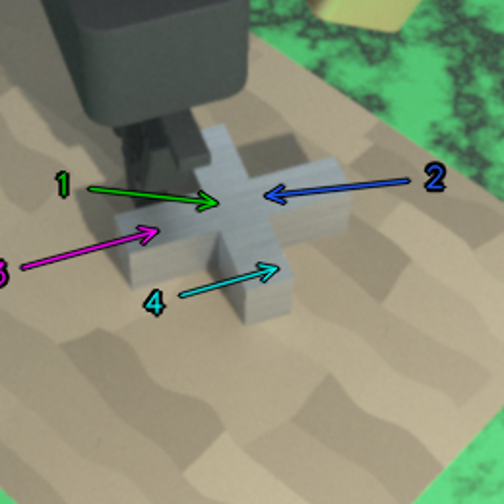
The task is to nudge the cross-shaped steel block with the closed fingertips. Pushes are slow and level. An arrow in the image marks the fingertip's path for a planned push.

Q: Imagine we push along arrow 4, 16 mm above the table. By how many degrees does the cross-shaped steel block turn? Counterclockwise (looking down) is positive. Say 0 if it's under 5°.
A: 27

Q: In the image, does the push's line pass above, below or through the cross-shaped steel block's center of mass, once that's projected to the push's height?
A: Below it

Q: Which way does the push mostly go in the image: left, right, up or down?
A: right

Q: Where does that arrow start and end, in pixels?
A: From [180, 295] to [275, 268]
